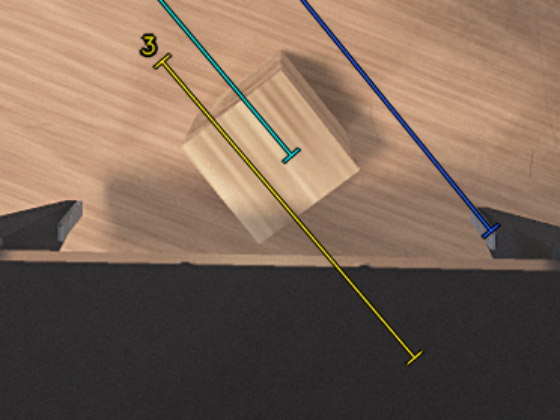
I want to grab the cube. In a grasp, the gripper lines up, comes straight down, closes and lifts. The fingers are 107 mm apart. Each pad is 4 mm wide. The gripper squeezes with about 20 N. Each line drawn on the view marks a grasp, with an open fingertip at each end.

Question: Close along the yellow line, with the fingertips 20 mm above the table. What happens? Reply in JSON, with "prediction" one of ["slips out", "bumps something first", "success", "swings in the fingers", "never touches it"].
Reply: {"prediction": "success"}
